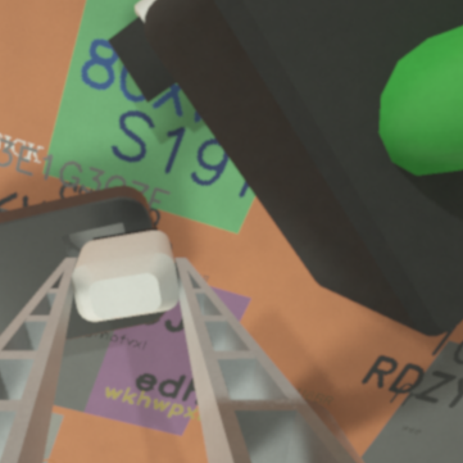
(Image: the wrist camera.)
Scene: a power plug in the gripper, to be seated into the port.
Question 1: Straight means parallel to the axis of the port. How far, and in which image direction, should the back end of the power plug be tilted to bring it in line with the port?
2° to the right

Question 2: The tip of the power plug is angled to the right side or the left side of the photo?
It is angled to the right side.

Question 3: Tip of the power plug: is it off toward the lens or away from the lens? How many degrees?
Away from the lens, 6°

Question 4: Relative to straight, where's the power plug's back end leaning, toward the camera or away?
It's leaning toward the camera.

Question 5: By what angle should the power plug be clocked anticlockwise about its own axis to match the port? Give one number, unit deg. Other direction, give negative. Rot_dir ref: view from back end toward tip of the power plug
3

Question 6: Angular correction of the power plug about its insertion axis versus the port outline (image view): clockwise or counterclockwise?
counterclockwise

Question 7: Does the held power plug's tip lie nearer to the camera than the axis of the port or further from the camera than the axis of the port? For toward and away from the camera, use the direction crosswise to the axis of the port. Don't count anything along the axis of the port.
Nearer

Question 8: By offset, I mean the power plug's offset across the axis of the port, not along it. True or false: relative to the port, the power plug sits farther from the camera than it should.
False

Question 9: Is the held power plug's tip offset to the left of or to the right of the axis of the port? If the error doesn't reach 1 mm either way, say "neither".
Right

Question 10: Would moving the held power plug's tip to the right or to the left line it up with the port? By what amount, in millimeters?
Left, 12 mm

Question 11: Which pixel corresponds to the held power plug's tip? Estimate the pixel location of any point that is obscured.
(128, 248)

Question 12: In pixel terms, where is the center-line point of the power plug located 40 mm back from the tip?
(125, 292)

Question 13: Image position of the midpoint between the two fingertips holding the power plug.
(126, 264)

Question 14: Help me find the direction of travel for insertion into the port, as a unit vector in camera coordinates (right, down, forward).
[-0.01, -0.42, 0.91]

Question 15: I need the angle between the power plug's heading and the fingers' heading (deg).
6°

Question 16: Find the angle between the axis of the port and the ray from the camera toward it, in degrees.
24°

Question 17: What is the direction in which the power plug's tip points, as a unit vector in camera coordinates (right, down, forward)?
[0.02, -0.31, 0.95]

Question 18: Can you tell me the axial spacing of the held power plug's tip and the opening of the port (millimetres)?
11 mm

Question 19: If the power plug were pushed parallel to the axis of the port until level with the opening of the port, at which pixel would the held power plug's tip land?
(128, 237)

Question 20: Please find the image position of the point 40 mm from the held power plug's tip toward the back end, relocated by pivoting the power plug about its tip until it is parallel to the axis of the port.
(128, 306)

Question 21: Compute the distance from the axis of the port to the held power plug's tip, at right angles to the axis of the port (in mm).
13 mm
